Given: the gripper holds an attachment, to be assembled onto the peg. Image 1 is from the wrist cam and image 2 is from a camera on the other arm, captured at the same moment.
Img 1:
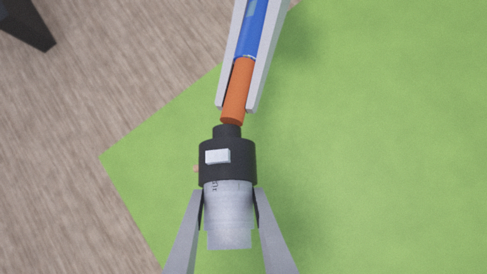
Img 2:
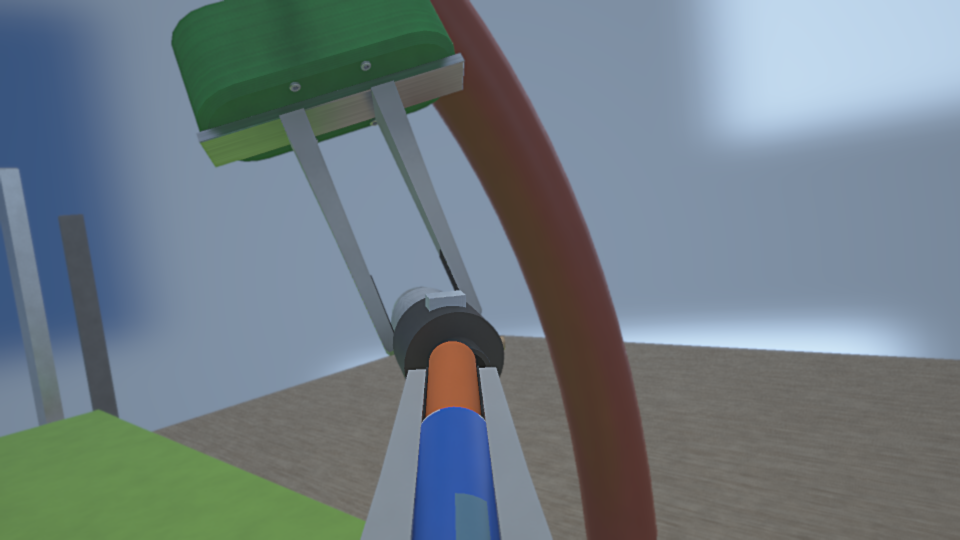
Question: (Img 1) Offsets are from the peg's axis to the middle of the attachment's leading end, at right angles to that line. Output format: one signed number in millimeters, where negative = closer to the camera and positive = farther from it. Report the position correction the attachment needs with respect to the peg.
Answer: -7.3
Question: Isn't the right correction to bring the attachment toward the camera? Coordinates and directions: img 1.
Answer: Yes
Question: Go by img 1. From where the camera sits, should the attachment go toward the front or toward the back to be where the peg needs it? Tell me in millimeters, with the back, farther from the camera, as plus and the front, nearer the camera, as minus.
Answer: -7.3 mm
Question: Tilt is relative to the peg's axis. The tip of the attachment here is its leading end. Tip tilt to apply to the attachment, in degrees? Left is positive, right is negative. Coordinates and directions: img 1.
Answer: -15°
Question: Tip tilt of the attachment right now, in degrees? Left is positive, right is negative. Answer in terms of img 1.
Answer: +15°
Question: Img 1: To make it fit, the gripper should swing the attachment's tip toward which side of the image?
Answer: Right
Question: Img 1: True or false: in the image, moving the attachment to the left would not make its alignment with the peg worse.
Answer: False
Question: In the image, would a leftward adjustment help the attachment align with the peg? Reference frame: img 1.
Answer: No
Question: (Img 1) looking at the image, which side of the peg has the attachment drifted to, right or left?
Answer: left
